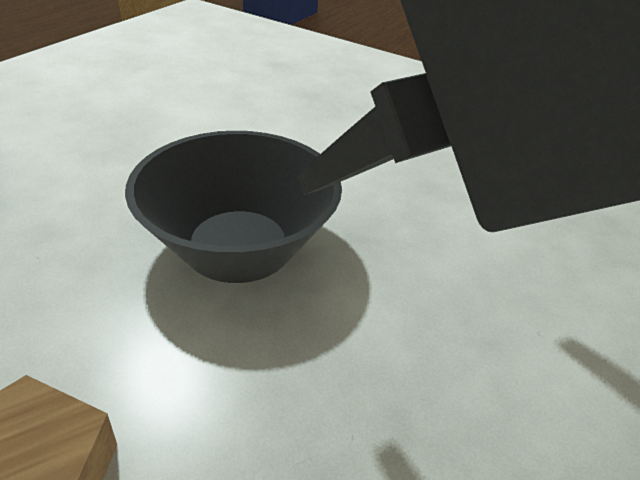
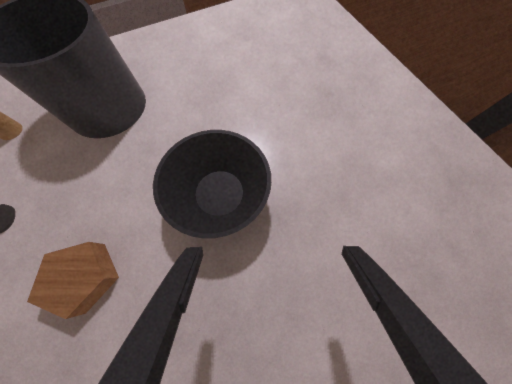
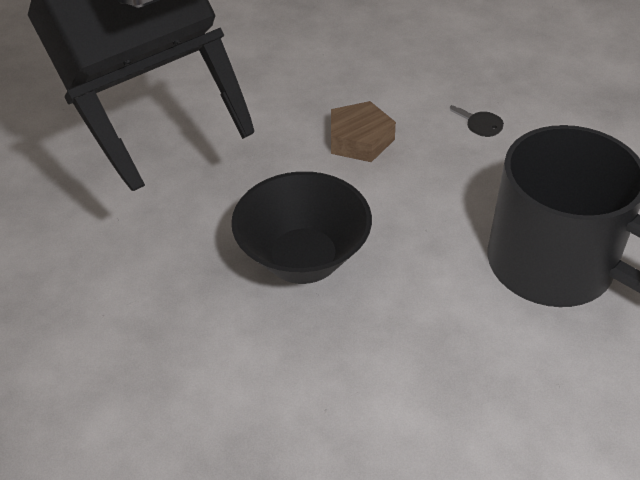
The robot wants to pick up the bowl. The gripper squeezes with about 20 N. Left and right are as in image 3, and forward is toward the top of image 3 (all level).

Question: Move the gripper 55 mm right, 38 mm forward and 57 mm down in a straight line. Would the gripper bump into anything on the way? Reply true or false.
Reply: false
